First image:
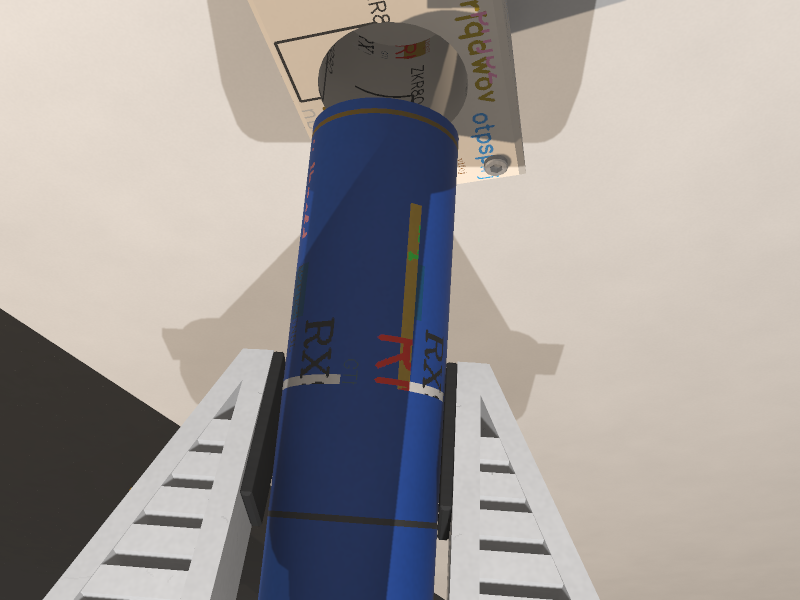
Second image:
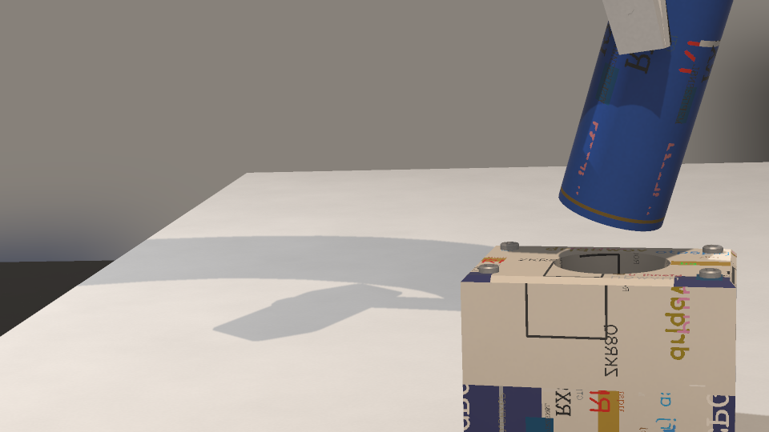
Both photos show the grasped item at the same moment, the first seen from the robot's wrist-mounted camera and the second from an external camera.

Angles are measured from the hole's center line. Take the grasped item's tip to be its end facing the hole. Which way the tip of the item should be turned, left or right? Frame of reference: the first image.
It should be turned to the left.
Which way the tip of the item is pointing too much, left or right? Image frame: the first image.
It points too much to the right.
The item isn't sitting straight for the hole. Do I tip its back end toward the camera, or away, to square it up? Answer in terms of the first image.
Toward
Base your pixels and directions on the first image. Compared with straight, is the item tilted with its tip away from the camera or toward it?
It's tilted with its tip toward the camera.
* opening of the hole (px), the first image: (393, 87)
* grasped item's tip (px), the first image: (385, 137)
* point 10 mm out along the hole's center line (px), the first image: (391, 126)
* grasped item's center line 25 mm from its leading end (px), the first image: (373, 278)
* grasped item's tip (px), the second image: (610, 209)
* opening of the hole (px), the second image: (611, 262)
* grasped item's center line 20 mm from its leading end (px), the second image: (634, 127)
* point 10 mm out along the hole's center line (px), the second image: (611, 219)
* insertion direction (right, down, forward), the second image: [0.03, 0.99, 0.15]
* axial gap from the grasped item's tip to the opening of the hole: 12.6 mm
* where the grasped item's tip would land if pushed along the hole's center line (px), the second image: (610, 263)
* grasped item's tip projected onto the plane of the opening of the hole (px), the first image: (387, 87)
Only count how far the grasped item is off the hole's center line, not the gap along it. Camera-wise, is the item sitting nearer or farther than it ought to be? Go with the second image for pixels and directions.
nearer
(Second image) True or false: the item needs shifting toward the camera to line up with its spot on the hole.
False
